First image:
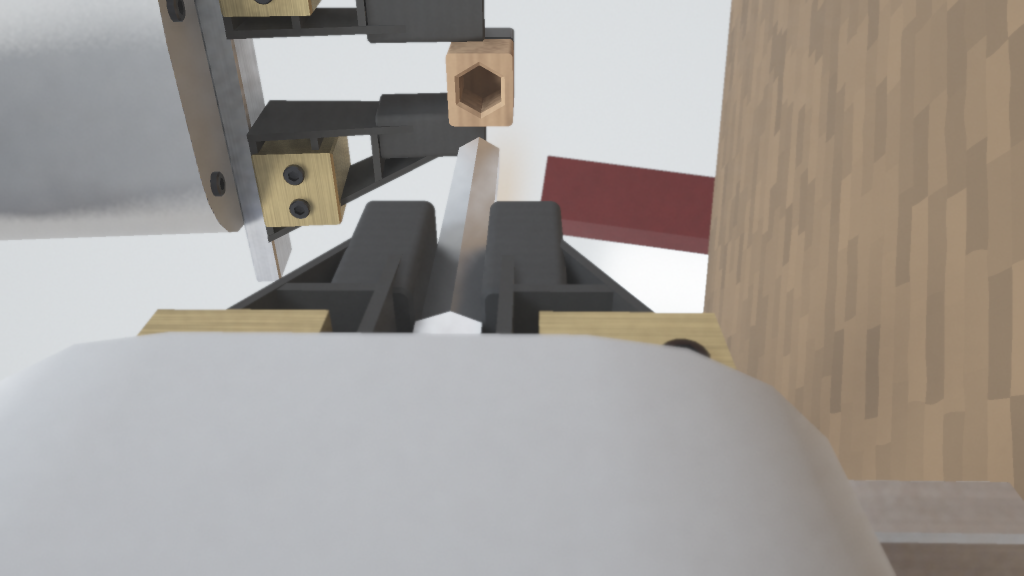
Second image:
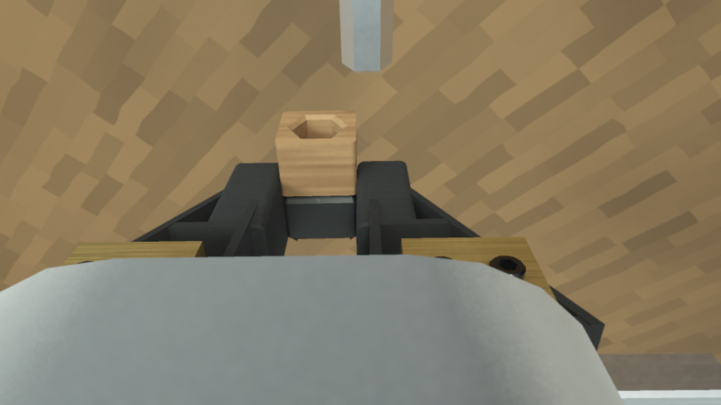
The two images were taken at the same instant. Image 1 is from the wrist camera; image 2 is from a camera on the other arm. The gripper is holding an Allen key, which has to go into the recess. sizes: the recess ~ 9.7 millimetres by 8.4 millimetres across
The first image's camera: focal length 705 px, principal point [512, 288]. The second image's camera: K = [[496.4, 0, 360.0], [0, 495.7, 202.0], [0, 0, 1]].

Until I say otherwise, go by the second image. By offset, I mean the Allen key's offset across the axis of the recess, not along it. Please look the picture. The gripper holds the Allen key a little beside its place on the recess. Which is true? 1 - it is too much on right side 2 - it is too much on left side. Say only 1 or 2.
1
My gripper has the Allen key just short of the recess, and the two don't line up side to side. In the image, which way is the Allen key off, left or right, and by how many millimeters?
Right, 9.6 mm
